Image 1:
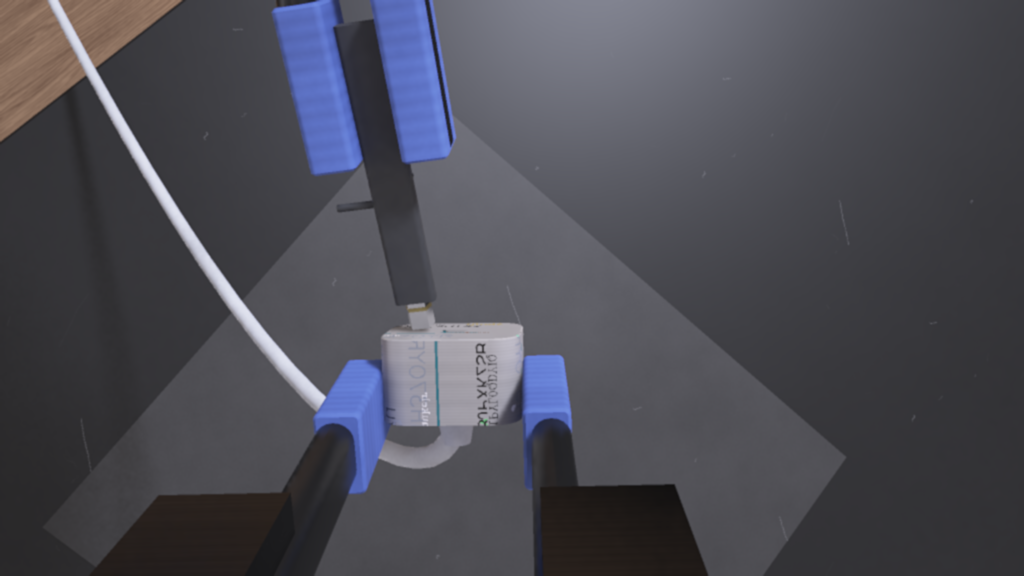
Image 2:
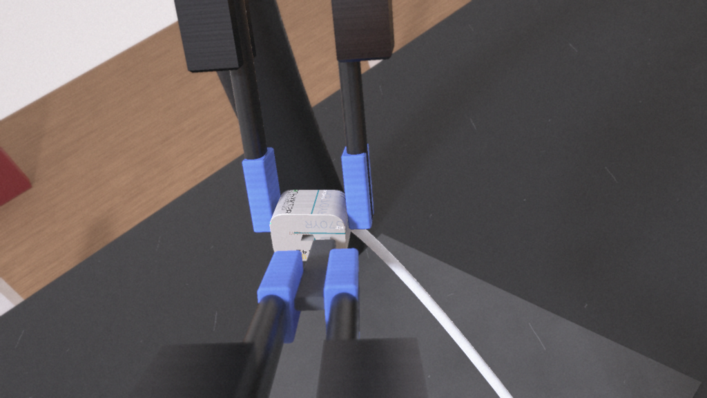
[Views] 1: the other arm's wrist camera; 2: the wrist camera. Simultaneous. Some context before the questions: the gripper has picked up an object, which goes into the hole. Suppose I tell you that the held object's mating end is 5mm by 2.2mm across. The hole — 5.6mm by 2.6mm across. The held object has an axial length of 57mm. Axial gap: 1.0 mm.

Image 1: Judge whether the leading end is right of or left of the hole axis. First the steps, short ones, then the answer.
Leading end at [421, 326], hole at [453, 331]
Gap along the axis ≈ 1.0 mm
Pushed straight in, it lands at [422, 331]
Its miss has a component of 31.6 px left
Scale that way ≈ 5.2 px/mm
Offset = 31.6 / 5.2 = 6.1 mm
Answer: Left
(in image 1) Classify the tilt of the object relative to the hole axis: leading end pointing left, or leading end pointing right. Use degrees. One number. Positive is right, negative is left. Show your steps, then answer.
Leading end at [421, 326]
50 mm back along its center line: [366, 66]
If it were straight, that would be at [413, 61]
The difference has a component of 42.6 px left
At about 5.69 px/mm, that's 42.6 / 5.69 = 7.5 mm
Its tail end leans asin(7.5 / 50) = 9° that way, so its leading end points right
Answer: 9
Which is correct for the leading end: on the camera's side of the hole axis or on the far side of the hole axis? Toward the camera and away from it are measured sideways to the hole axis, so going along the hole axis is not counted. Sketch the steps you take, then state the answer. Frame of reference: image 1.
Image 1: leading end at [421, 326], hole at [453, 331]
Image 2: leading end at [325, 239], hole at [308, 237]
Let g be the gap along the axis, d the offset away from image 1's camera, and s the offset to the right in image 1
s ≈ -6.1 mm
In image 1 it looks 1.1 mm out along the axis: 0.99 g + 0.15 d = 1.1
In image 2 it looks -0.9 mm out along the axis: 0.61 g + 0.7 d + 0.37 s = -0.9
Solving: g = 0.9 mm, d = 1.1 mm
Answer: Far side
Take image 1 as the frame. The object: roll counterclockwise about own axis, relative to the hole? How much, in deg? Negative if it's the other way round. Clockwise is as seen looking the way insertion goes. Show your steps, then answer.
Across its leading end, its midline runs from [409, 327] to [434, 325]
Matched to the hole, that would run from [409, 327] to [434, 325]
So it's rolled about 0°
Answer: 0
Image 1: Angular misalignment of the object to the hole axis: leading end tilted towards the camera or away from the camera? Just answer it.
Away
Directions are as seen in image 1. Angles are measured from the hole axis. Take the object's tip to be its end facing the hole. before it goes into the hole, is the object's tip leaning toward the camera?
no
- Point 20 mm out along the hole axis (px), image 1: [450, 227]
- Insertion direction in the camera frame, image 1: [0.02, 0.99, 0.11]
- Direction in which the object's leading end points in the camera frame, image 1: [0.14, 0.89, 0.43]
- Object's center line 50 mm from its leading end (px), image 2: [312, 293]
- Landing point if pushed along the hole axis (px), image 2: [325, 238]
